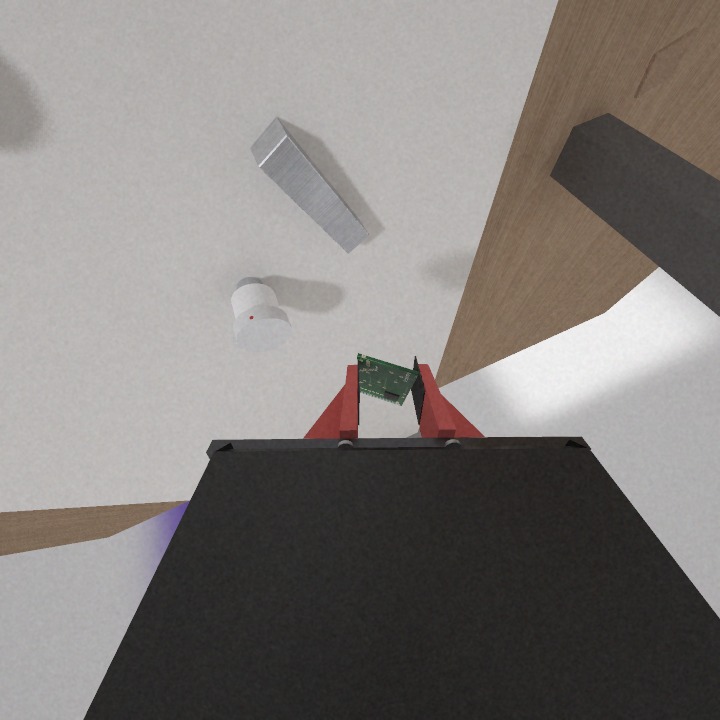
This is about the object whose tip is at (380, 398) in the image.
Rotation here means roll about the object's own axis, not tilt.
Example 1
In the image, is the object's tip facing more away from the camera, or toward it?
away
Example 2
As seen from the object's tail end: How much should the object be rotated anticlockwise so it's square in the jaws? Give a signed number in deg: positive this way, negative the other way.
+19
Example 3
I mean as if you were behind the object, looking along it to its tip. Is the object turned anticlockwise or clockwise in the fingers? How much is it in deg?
19° clockwise
